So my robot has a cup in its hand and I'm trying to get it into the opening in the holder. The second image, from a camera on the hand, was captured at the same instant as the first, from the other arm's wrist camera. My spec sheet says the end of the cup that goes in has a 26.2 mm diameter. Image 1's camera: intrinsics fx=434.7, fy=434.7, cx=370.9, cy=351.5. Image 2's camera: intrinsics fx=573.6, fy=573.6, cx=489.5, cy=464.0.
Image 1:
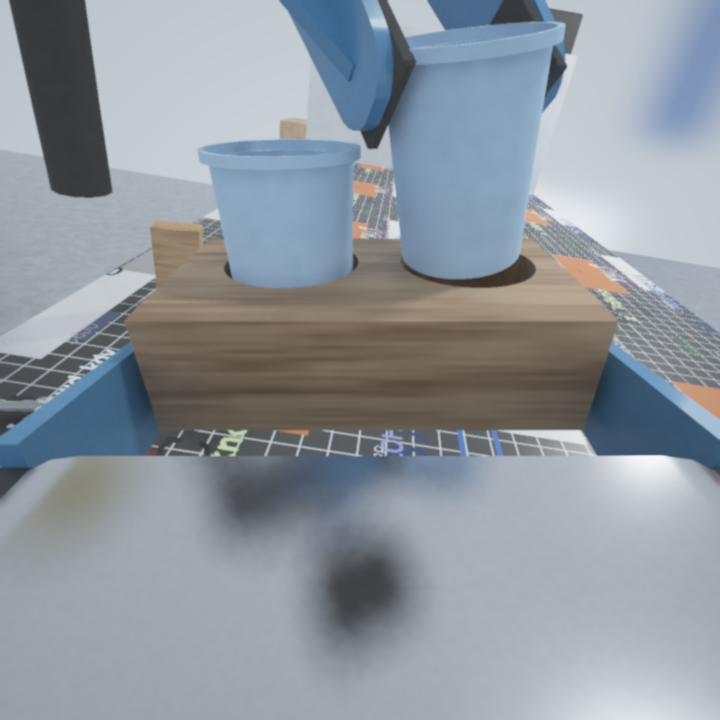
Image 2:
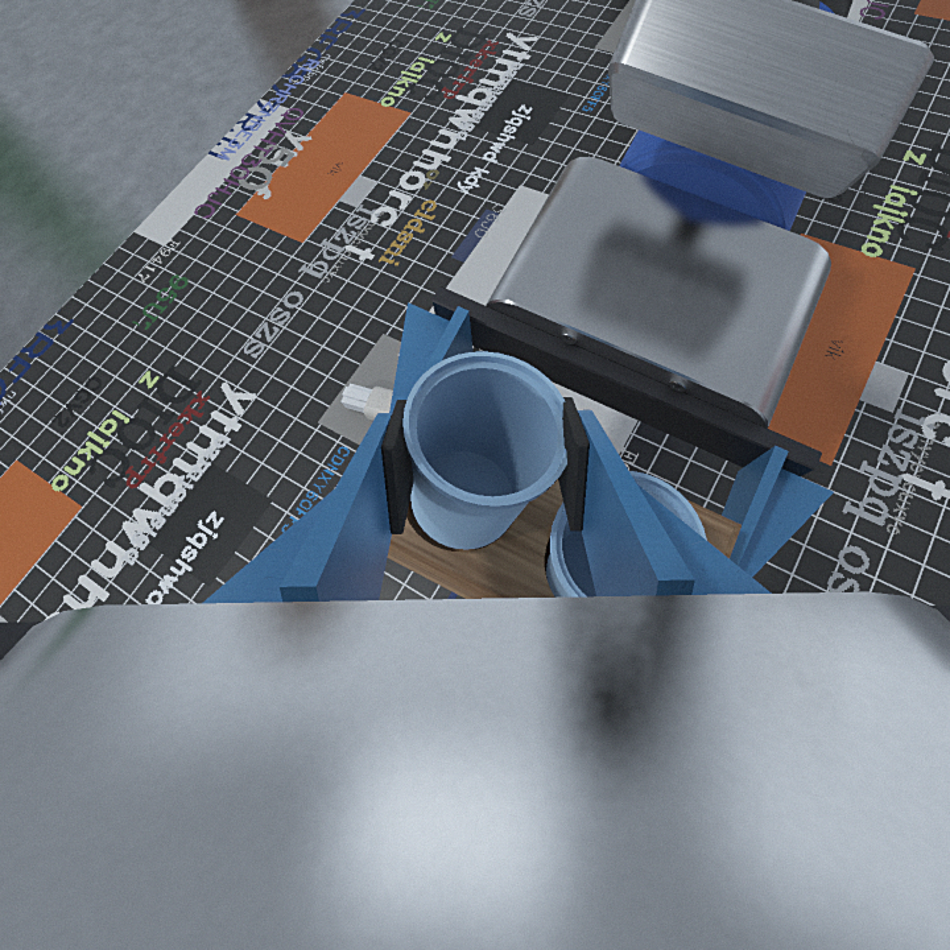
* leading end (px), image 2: [464, 497]
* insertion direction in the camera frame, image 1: [0.00, 0.86, 0.52]
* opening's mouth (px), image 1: [466, 262]
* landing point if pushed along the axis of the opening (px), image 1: [458, 260]
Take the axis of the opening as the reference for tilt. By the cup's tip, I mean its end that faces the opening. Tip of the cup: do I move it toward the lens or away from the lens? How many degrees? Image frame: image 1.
Toward the lens, 9°
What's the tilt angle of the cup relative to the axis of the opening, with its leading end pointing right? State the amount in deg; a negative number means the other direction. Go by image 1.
+4
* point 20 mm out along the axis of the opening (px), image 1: [477, 168]
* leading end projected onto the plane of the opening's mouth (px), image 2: [464, 500]
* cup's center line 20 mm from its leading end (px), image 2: [475, 466]
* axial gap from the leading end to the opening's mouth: 2.5 mm
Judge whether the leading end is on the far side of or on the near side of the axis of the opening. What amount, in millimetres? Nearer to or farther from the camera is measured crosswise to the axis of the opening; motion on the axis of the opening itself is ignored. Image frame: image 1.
1.1 mm to the far side
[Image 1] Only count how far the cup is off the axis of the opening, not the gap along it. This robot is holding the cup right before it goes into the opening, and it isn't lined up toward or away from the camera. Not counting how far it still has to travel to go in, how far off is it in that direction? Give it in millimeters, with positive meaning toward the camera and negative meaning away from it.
-1.1 mm
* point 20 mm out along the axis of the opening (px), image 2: [457, 467]
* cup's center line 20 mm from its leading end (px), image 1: [461, 157]
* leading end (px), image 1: [459, 249]
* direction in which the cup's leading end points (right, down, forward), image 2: [-0.16, 0.39, 0.91]
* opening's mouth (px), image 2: [461, 492]
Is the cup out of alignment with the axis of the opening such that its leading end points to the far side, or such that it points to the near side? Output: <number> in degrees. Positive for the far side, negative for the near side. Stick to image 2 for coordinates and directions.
-3
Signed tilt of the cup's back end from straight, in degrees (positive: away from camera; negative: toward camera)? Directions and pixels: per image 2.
+3°
